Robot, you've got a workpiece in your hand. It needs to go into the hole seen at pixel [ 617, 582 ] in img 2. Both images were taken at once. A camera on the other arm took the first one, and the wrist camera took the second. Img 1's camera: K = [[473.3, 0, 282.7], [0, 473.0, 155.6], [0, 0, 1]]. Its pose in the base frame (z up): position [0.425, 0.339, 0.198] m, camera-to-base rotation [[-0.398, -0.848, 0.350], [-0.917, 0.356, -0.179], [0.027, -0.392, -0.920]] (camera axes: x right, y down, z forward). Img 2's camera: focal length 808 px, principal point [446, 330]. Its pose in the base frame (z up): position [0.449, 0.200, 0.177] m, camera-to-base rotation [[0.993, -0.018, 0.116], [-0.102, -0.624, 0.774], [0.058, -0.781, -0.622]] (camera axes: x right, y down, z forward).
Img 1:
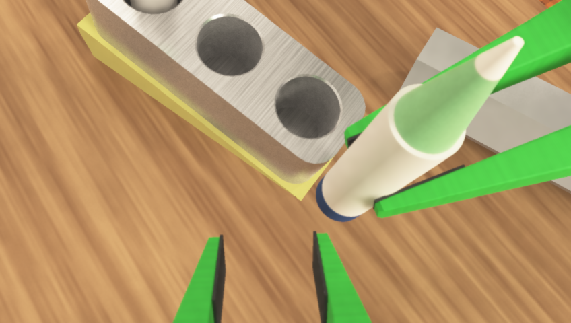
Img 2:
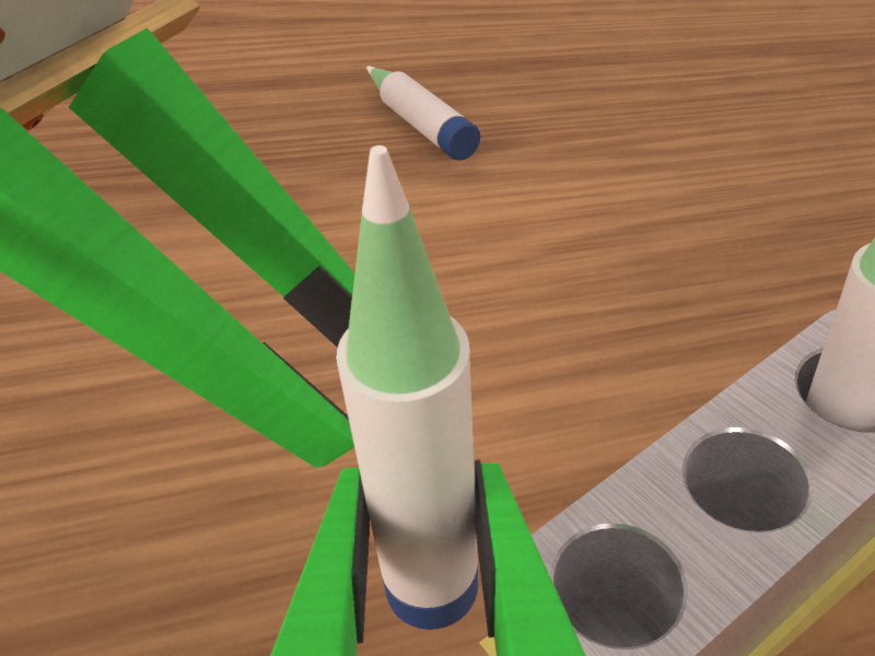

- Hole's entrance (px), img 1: [308, 106]
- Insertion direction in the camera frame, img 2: [0.10, 0.70, 0.71]

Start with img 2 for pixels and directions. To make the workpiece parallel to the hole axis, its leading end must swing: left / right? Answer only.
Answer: Right
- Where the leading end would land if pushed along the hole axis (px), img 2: [433, 591]
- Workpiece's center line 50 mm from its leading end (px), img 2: [413, 436]
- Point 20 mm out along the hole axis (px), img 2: [622, 530]
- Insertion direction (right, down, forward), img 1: [-0.19, 0.27, 0.94]
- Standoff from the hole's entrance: 2.0 mm
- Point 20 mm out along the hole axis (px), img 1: [322, 84]

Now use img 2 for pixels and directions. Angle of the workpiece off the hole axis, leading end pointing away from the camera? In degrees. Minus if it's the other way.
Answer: 0
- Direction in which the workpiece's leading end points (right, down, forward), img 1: [-0.17, 0.33, 0.93]
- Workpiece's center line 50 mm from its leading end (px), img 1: [393, 150]

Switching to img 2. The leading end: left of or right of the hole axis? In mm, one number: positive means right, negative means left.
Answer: -37.2

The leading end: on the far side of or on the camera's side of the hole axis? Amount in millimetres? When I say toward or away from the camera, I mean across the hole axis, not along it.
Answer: Far side, 0.1 mm
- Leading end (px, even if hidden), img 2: [432, 586]
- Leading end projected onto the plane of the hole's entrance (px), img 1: [338, 198]
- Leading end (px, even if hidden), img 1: [340, 197]

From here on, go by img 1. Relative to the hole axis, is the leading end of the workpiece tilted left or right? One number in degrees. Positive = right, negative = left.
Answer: 1

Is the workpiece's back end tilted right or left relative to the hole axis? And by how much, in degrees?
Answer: Left, 1 degree
